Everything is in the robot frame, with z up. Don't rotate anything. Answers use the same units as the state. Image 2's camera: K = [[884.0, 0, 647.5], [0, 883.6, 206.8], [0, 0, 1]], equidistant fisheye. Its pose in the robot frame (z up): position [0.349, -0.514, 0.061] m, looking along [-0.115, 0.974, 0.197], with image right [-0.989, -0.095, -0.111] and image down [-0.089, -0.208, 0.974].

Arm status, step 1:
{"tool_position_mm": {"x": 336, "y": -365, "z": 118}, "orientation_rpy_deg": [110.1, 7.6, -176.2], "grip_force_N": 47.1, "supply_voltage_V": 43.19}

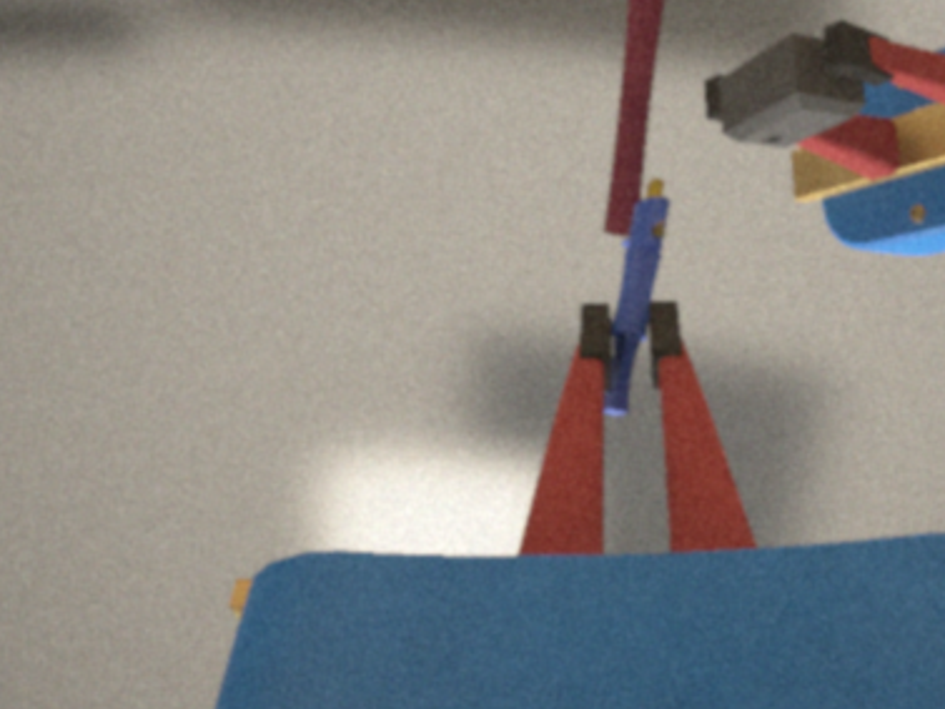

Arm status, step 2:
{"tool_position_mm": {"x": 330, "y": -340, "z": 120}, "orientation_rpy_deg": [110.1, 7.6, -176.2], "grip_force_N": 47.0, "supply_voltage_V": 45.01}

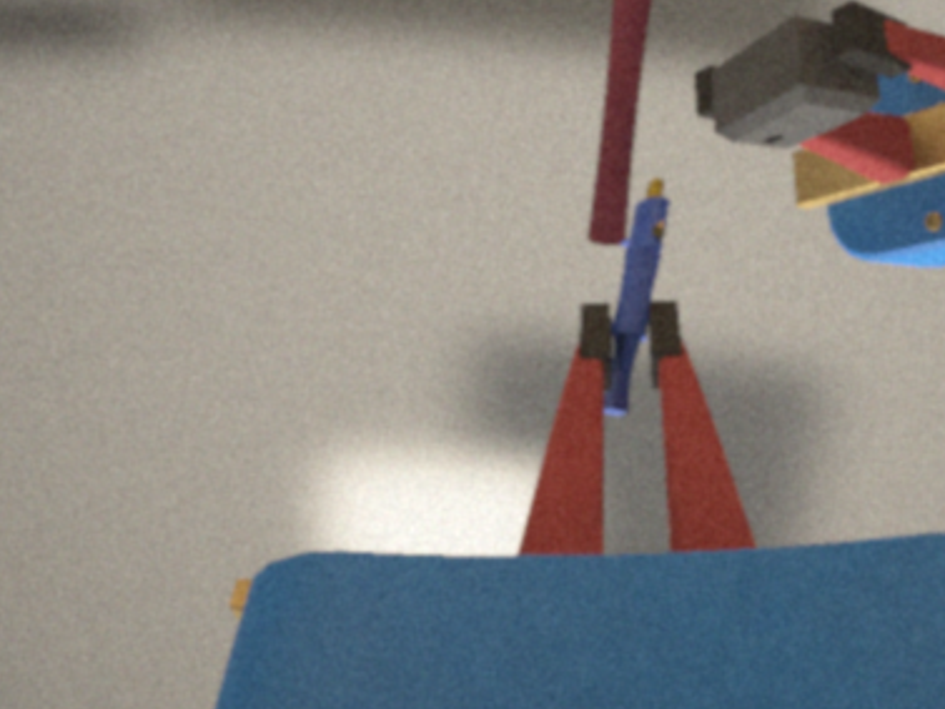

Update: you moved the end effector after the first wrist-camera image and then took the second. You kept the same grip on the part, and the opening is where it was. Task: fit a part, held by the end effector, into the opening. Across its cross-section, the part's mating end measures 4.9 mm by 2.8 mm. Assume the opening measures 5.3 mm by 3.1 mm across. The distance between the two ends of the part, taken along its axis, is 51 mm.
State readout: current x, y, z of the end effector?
{"x": 330, "y": -340, "z": 120}
